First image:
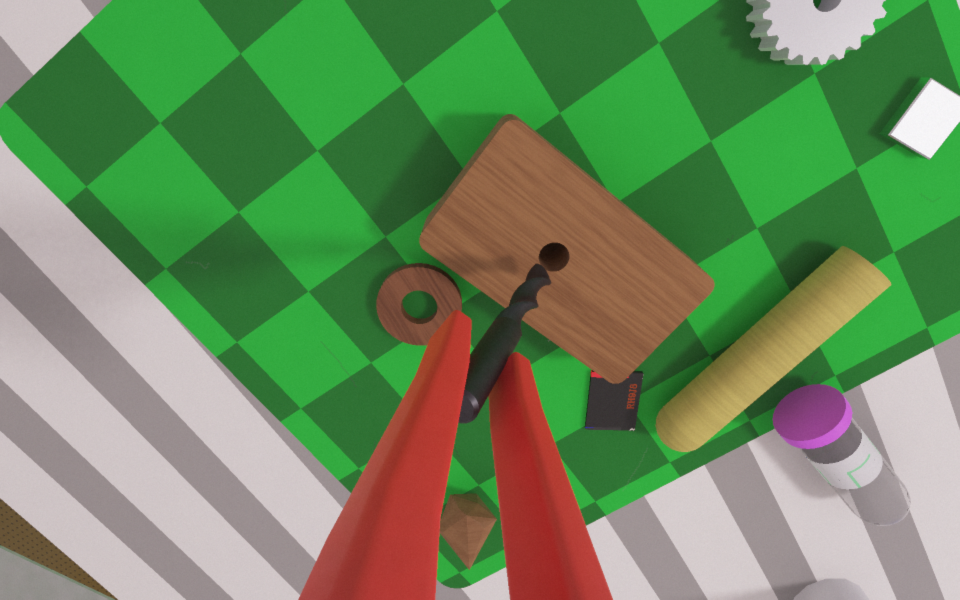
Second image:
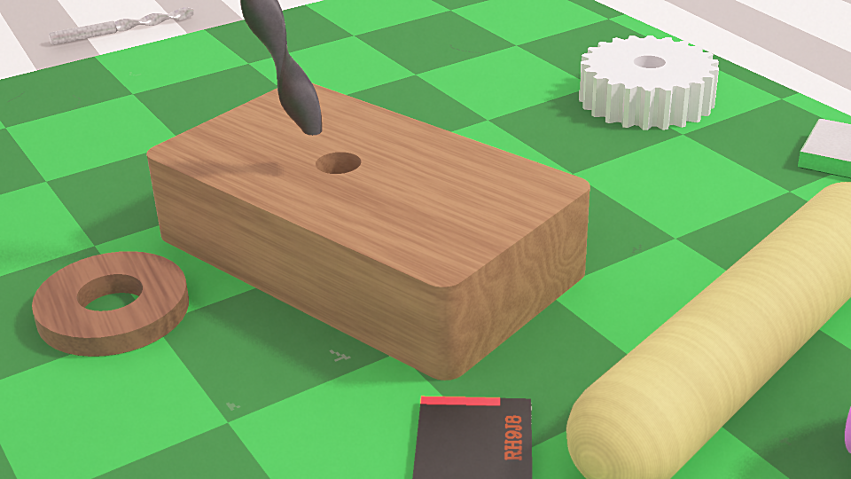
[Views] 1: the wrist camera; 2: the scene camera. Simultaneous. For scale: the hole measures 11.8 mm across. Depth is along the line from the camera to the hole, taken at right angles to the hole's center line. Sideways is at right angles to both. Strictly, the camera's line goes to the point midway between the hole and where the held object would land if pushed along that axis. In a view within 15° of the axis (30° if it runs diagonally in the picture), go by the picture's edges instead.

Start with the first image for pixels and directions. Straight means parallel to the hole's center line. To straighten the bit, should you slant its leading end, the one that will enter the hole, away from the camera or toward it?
toward
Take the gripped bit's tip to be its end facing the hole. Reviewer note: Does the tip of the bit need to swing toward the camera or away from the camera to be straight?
The tip needs to swing 7° toward the camera.
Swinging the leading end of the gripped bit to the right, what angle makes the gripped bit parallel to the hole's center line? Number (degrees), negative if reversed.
-16
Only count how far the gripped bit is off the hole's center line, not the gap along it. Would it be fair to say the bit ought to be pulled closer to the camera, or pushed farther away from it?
pulled
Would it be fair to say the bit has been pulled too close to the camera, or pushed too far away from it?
pushed
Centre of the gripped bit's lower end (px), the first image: [542, 274]
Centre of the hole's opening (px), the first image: [554, 257]
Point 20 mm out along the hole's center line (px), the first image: [560, 275]
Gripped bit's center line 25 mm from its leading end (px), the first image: [527, 298]
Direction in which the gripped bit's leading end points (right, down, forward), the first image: [0.29, -0.35, 0.89]
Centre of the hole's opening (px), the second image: [338, 162]
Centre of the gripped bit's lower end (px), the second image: [312, 129]
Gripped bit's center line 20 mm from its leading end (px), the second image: [281, 58]
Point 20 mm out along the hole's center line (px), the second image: [332, 91]
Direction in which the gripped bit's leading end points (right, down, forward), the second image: [0.32, 0.82, 0.48]
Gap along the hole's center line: 10.9 mm
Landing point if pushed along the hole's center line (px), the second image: [315, 168]
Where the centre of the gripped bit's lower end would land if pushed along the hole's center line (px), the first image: [539, 264]
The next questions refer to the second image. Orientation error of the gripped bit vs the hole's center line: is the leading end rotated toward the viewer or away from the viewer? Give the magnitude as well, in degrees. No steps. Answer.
4° toward
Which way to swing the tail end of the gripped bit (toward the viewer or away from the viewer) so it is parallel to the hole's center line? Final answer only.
Toward
